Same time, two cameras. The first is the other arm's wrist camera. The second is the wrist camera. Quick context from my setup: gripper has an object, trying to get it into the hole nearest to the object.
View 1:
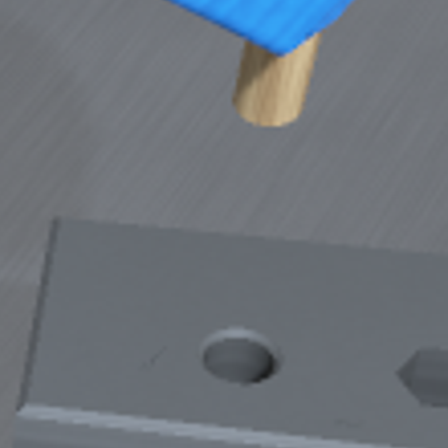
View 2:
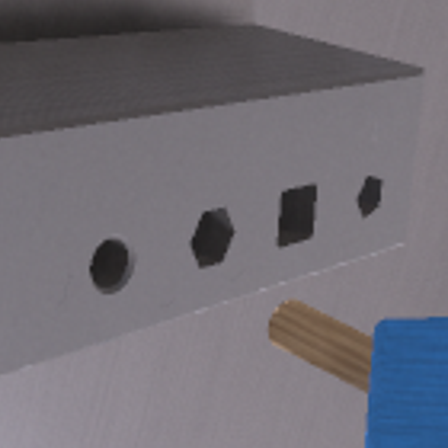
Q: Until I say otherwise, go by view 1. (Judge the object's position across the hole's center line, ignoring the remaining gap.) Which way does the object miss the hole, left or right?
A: left
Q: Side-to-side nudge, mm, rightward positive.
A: 1 mm
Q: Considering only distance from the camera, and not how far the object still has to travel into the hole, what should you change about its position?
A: Move it closer to the camera
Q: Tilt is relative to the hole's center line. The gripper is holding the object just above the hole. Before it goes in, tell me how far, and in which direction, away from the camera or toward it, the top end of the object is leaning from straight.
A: 7.7 degrees, toward the camera
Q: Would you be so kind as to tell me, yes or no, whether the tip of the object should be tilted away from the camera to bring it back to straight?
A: No
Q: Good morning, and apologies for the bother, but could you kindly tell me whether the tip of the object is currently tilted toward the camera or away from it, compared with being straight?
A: Away
